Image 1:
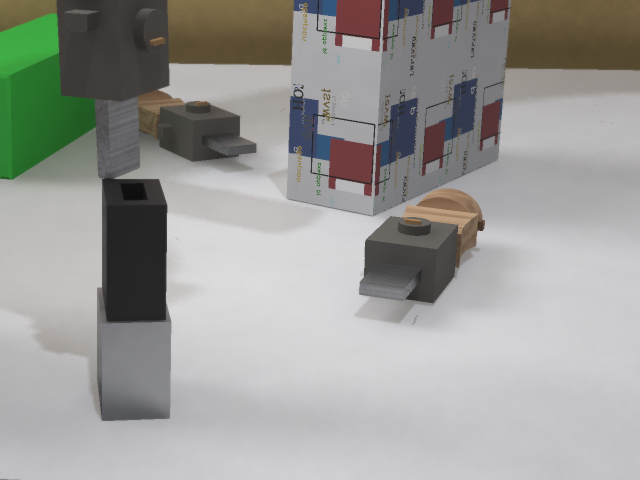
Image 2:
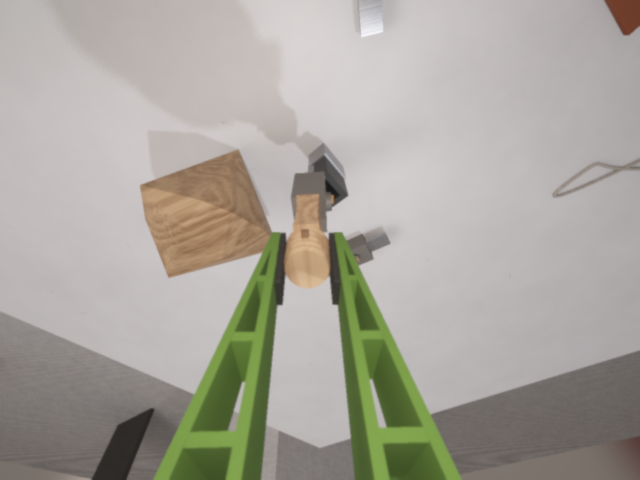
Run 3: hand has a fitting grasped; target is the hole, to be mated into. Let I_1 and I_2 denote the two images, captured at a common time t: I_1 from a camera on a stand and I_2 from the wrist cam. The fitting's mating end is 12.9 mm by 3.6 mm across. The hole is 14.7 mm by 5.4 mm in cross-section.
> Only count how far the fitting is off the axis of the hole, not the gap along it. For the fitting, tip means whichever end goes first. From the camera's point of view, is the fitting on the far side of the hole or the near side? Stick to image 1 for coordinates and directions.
The far side
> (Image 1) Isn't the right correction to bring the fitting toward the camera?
Yes
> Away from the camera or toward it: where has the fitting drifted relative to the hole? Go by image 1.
Away from it
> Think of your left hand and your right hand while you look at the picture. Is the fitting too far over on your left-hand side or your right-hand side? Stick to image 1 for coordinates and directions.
It's too far over on the left-hand side.
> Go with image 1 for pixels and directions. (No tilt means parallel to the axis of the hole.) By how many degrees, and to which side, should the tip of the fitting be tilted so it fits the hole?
2° to the left
